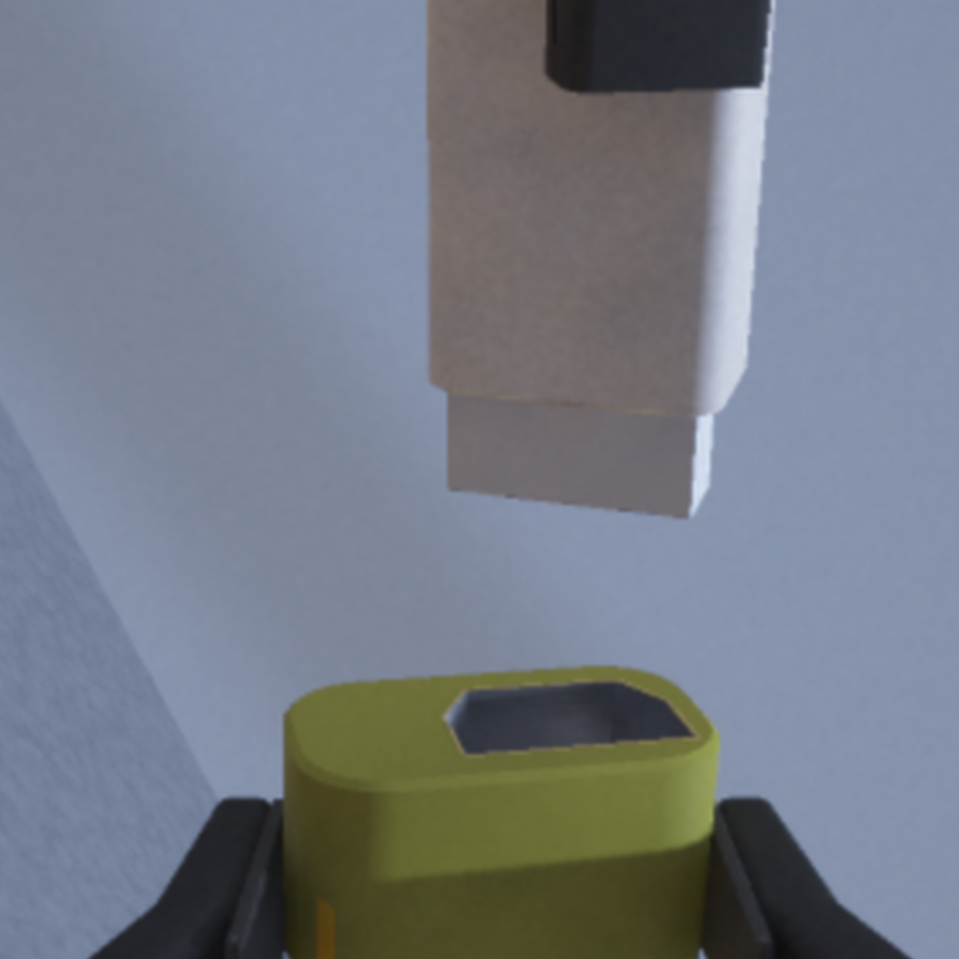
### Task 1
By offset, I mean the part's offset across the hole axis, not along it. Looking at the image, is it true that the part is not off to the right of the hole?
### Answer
No

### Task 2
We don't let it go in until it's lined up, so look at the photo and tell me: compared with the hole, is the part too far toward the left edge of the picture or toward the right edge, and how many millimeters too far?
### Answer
Toward the right edge, 1 mm

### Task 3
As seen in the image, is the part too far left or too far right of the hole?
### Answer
Too far right

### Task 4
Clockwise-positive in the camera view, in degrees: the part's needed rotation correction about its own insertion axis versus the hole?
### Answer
-31°

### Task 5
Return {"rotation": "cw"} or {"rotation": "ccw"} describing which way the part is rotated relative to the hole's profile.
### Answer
{"rotation": "cw"}

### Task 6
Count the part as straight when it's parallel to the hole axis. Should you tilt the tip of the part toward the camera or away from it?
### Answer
toward

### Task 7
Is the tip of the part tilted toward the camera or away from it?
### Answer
away

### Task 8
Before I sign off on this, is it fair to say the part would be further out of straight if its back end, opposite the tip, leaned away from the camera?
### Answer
No

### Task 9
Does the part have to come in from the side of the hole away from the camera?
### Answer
No
